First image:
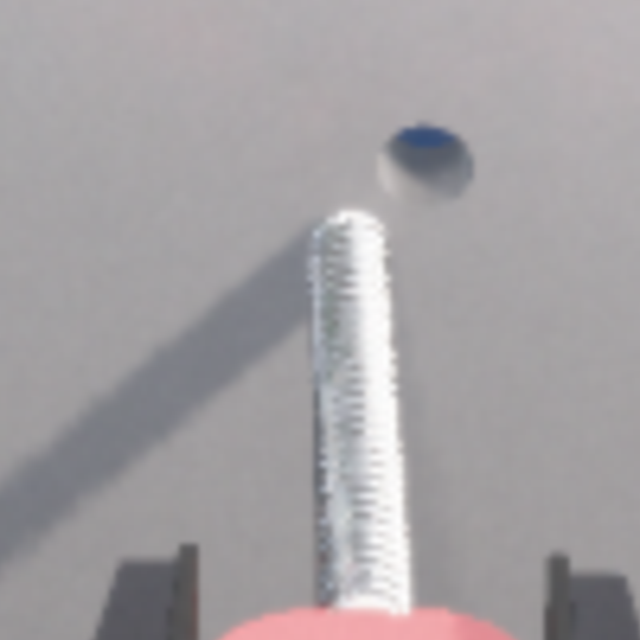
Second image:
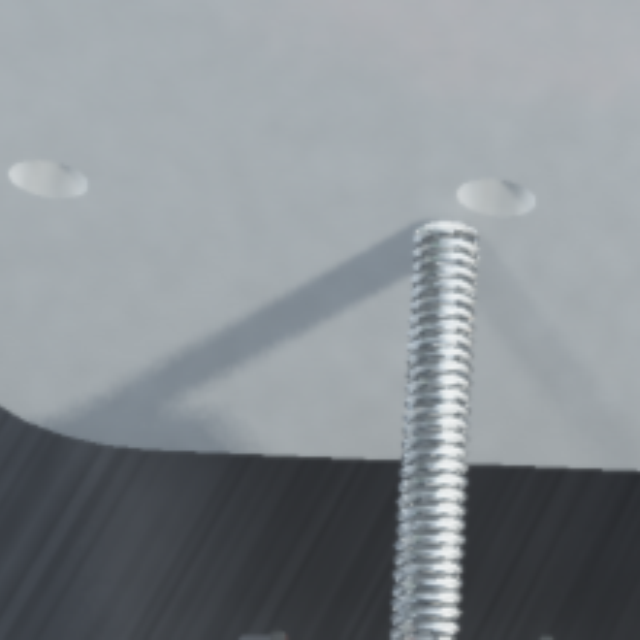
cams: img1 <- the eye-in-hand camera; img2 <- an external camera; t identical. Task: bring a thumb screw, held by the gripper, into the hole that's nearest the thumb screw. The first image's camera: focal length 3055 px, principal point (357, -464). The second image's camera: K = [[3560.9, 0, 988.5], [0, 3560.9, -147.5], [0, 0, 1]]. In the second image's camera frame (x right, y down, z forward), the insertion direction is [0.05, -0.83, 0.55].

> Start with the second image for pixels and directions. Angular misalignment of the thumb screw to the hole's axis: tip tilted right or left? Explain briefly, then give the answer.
Tip at (447, 233)
20 mm back along its center line: (433, 486)
If it were straight, that would be at (411, 480)
The difference has a component of 21.8 px right
At about 13.91 px/mm, that's 21.8 / 13.91 = 1.6 mm
Its rear end leans asin(1.6 / 20) = 5° that way, so its tip points left
Final answer: Left
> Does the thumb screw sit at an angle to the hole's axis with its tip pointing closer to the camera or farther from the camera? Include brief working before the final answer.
If it were straight, the thumb screw would be seen about 63° from end-on
It's seen about 66° from end-on
Its rear end leans 66 - 63 = 3° farther from the camera, so its tip points closer to the camera
Final answer: Closer
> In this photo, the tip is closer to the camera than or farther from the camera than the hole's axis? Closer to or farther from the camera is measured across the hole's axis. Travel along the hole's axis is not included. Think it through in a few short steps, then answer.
The second image: tip at (447, 233), hole at (496, 197)
The first image: tip at (349, 243), hole at (425, 167)
Let g be the gap along the axis, d the offset away from the second image's camera, and s the offset to the right in the second image
s ≈ -3.2 mm
In the second image it looks 3.1 mm out along the axis: 0.89 g + 0.46 d = 3.1
In the first image it looks 4.7 mm out along the axis: 0.54 g + 0.82 d + 0.18 s = 4.7
Solving: g = 0.2 mm, d = 6.3 mm
Final answer: Farther
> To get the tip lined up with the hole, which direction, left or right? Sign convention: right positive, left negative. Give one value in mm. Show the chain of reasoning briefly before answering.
Tip at (447, 233), hole at (496, 197)
Gap along the axis ≈ 0.3 mm
Pushed straight in, it lands at (448, 230)
Its miss has a component of 43.4 px left
Scale that way ≈ 13.47 px/mm
Offset = 43.4 / 13.47 = 3.2 mm
Final answer: 3.2
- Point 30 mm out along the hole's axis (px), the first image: (414, 485)
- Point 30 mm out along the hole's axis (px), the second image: (444, 580)
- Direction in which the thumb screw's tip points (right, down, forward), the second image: [-0.02, -0.86, 0.50]
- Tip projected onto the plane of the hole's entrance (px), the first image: (349, 240)
